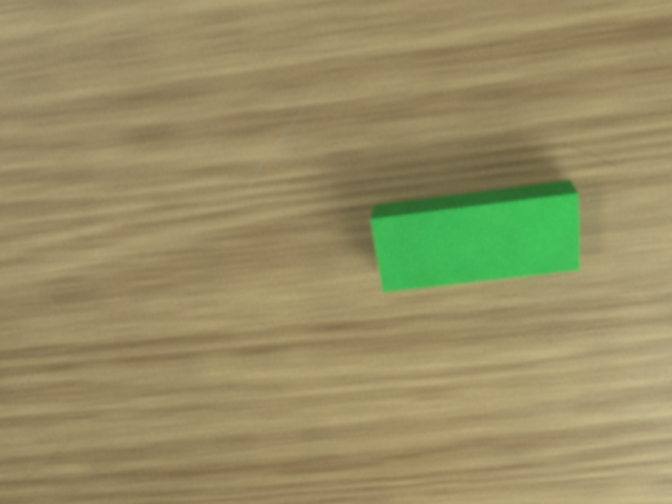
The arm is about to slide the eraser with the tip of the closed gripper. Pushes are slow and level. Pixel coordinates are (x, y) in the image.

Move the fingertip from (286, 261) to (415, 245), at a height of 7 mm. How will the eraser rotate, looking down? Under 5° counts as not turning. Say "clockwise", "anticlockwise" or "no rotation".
no rotation
